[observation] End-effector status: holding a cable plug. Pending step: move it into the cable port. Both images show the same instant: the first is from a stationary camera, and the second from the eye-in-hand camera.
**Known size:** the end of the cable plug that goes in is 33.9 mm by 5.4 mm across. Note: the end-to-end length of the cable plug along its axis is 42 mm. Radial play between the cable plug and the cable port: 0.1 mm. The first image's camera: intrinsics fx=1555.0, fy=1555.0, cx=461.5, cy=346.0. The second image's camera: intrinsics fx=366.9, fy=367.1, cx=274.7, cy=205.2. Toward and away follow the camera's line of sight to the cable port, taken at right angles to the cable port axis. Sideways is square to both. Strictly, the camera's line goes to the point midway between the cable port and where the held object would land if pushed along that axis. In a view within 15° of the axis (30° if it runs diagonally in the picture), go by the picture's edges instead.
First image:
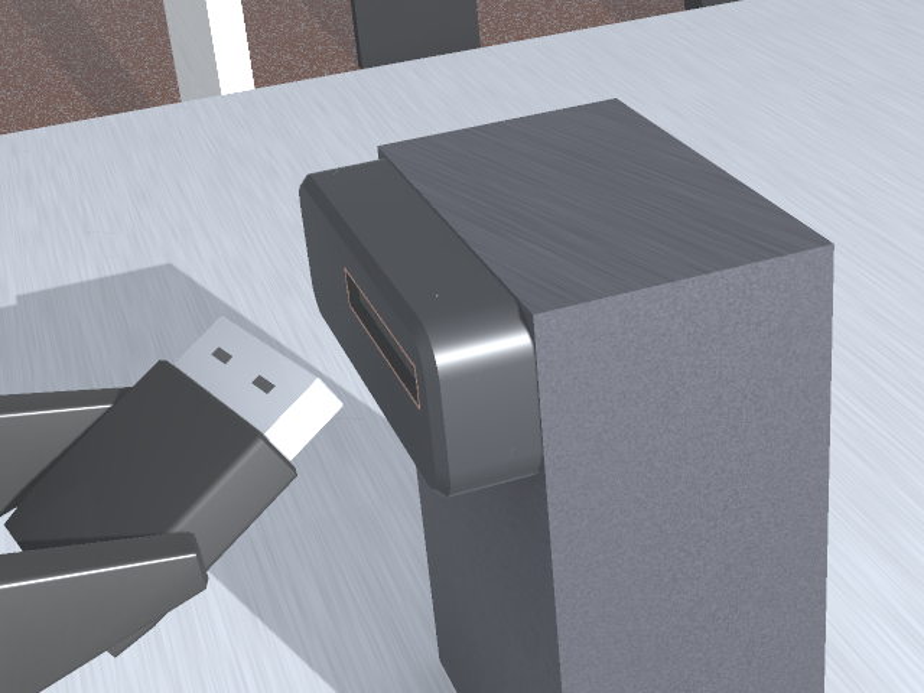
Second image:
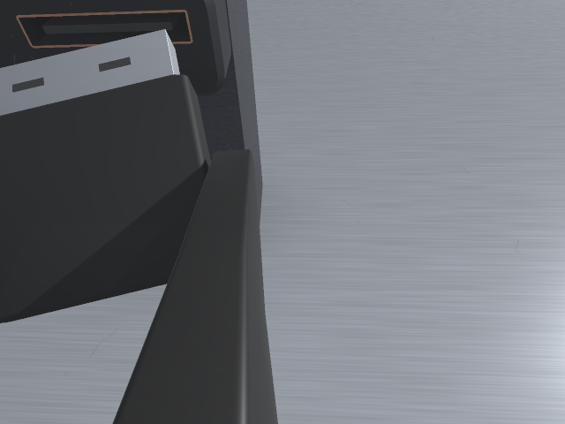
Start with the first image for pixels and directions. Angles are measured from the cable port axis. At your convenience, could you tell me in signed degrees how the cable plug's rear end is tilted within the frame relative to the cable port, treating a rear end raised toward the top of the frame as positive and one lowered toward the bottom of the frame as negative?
-33°
